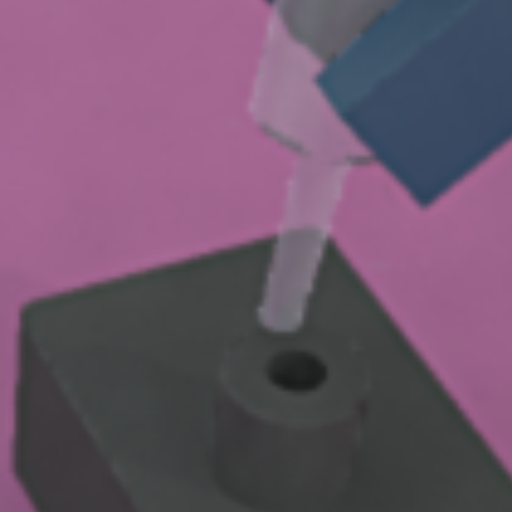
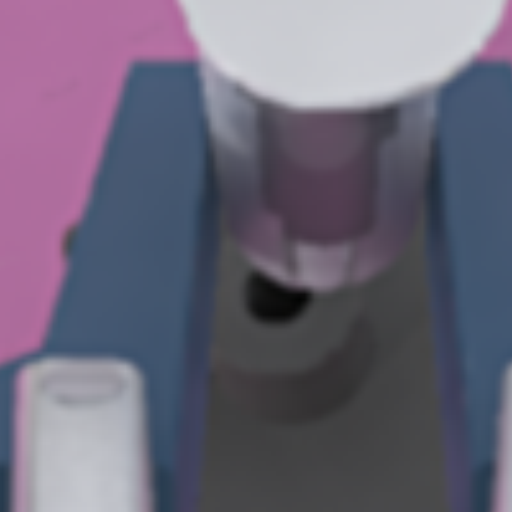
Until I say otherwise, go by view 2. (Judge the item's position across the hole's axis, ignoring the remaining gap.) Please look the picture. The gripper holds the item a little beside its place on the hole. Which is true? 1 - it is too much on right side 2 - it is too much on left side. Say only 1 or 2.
1

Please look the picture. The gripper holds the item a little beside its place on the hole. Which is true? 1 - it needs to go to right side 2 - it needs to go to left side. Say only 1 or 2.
2

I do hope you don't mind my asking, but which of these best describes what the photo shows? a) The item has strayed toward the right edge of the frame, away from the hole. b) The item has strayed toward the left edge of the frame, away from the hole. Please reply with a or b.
a

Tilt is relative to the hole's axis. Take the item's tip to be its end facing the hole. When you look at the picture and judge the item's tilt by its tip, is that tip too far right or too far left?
The tip is too far left.

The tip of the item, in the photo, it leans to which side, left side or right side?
left

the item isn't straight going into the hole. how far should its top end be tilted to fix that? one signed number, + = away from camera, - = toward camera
+9°

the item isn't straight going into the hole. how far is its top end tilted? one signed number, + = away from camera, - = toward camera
-9°
